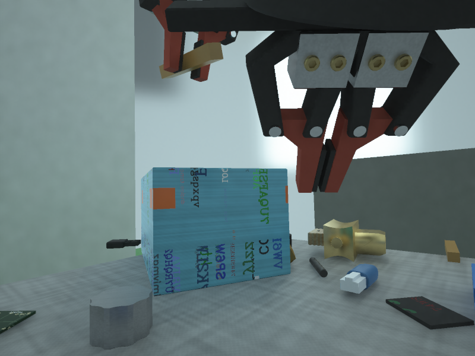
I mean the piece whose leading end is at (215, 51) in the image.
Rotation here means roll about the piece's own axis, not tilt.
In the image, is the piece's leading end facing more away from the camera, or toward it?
Toward
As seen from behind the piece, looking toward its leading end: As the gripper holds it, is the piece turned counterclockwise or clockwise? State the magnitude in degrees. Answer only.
Clockwise, 22 deg
